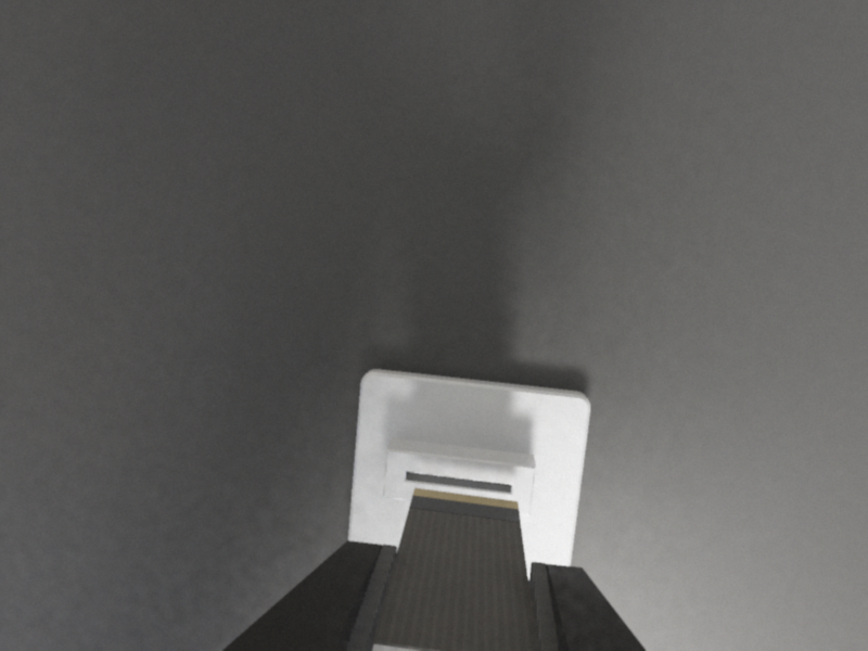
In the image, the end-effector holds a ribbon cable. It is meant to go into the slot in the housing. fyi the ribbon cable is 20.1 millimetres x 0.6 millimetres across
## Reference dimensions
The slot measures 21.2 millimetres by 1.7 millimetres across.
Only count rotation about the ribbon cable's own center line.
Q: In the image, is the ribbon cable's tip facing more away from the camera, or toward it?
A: away
